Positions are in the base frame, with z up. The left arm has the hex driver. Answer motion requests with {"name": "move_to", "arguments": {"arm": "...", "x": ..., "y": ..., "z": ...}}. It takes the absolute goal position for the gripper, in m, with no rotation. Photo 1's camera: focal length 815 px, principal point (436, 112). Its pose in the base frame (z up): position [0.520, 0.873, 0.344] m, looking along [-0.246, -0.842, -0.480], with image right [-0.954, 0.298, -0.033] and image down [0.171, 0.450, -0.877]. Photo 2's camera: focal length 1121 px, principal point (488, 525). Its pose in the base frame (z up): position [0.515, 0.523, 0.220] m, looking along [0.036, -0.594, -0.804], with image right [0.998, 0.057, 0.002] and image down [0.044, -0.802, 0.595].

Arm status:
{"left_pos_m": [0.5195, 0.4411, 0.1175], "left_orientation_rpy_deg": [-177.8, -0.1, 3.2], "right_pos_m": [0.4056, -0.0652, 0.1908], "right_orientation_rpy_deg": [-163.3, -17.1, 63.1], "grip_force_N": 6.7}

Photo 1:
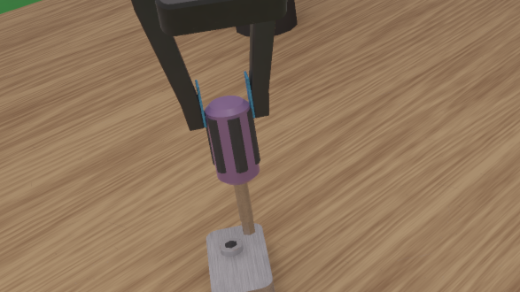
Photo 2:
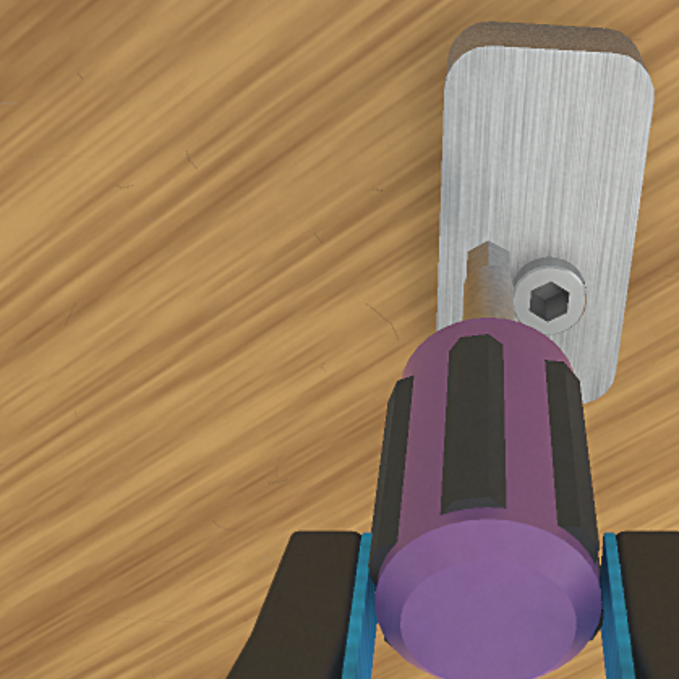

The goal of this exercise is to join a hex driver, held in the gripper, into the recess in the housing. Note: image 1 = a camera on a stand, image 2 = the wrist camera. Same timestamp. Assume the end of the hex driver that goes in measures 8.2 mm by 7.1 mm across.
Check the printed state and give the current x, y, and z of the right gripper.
[0.4056, -0.0652, 0.1908]
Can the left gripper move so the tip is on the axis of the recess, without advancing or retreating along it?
{"name": "move_to", "arguments": {"arm": "left", "x": 0.5320, "y": 0.4263, "z": 0.1175}}
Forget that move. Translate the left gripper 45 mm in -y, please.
{"name": "move_to", "arguments": {"arm": "left", "x": 0.5195, "y": 0.3961, "z": 0.1175}}
